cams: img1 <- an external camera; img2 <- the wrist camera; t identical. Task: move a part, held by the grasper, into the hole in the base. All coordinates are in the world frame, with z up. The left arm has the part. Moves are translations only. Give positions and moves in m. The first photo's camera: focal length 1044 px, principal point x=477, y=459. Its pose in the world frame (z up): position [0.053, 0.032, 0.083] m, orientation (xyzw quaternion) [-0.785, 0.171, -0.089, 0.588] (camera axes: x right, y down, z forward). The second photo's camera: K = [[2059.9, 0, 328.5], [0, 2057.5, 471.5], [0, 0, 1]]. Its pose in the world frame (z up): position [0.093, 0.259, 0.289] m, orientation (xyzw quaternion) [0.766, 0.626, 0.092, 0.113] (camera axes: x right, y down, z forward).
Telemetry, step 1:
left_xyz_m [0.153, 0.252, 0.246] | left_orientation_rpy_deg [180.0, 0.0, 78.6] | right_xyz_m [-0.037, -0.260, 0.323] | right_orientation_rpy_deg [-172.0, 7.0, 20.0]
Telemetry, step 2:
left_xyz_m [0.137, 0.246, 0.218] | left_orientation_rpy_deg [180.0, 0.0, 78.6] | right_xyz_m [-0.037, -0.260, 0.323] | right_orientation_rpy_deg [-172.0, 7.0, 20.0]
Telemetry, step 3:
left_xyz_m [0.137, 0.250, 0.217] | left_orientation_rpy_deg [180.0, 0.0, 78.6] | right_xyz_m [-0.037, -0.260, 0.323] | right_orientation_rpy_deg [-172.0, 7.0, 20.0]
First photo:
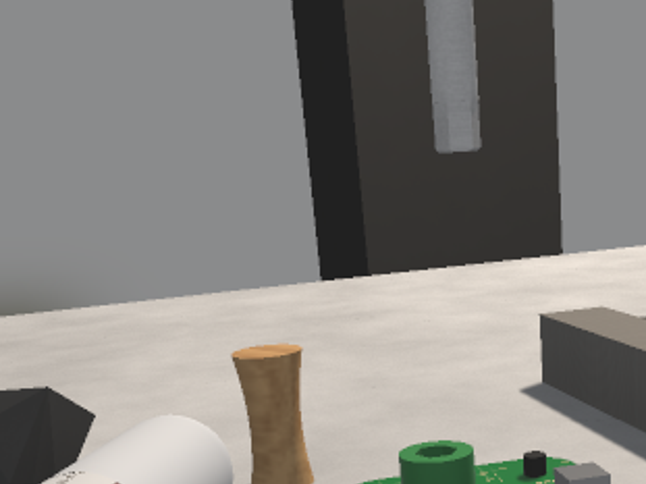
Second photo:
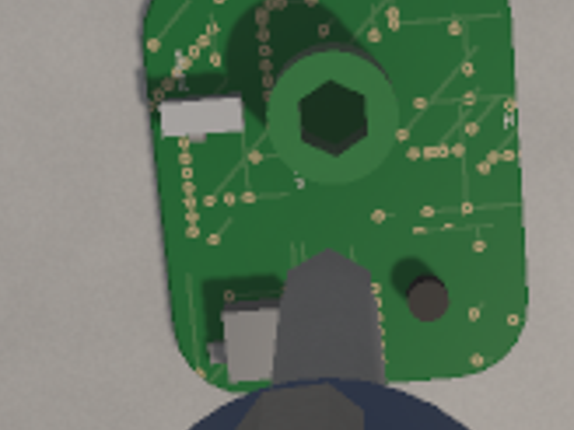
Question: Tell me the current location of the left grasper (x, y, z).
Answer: [0.137, 0.250, 0.217]
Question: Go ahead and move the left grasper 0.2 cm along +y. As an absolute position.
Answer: [0.137, 0.252, 0.217]
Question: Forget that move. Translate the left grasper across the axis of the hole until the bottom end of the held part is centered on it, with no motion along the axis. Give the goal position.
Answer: [0.128, 0.252, 0.217]
